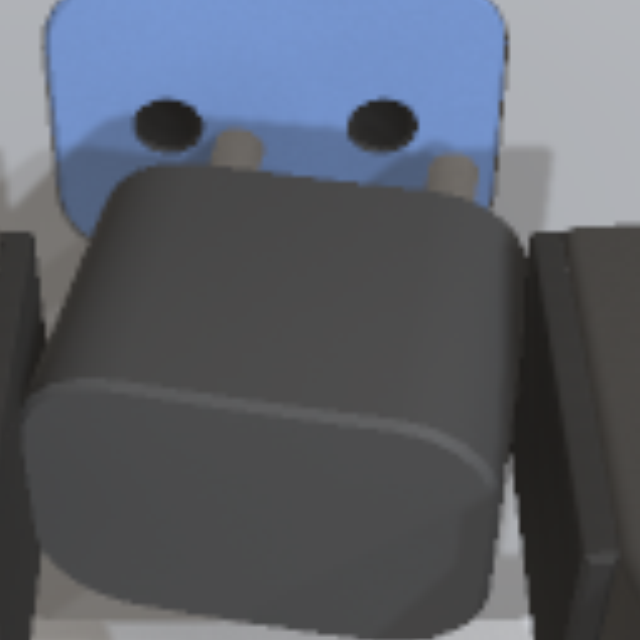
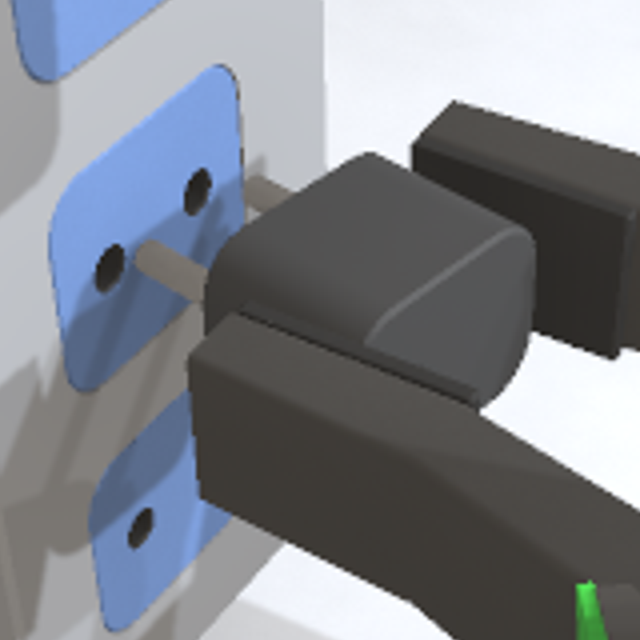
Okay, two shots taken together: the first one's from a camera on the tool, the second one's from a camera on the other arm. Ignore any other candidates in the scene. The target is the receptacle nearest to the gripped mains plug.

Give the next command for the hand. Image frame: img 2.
Tilt the gripped mains plug's tail end 6.9 degrees up in the image and 8.1 degrees away from the camera, pivoting on its tip. Move the gripped mains plug 3 mm down in the image and 6 mm toward the camera. Then guide it straight in.
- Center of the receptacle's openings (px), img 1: (275, 127)
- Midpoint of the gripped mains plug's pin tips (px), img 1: (347, 156)
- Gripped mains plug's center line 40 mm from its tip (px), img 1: (258, 504)
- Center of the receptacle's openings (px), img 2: (154, 230)
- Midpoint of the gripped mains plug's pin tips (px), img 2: (198, 220)
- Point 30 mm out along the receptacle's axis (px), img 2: (357, 306)
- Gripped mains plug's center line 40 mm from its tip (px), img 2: (434, 351)
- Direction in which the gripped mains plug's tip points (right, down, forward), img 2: [-0.76, -0.48, 0.44]
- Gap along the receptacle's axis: 2 mm
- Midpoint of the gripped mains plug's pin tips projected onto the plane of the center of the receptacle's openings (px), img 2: (184, 214)
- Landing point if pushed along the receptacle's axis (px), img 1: (346, 140)
